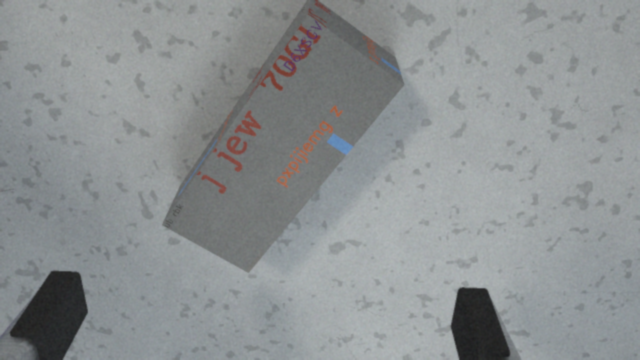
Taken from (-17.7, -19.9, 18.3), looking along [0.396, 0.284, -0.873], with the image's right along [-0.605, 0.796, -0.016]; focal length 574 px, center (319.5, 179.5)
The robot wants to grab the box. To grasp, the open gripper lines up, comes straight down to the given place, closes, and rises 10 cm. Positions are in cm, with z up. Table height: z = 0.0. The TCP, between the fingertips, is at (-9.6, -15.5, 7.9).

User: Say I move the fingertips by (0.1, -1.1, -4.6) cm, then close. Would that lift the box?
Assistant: No.

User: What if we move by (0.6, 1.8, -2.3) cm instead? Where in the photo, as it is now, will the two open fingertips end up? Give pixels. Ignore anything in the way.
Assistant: (162, 283) and (469, 295)

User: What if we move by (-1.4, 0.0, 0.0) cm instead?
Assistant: (113, 253) and (498, 268)

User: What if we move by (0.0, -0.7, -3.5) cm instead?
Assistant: (109, 201) and (414, 214)

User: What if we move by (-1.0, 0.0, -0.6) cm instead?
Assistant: (113, 249) and (479, 264)

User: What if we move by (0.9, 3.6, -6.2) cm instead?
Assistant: (232, 241) and (478, 251)

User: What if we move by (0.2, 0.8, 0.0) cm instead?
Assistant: (112, 312) and (473, 326)

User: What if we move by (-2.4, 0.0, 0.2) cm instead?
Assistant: (131, 229) and (534, 246)
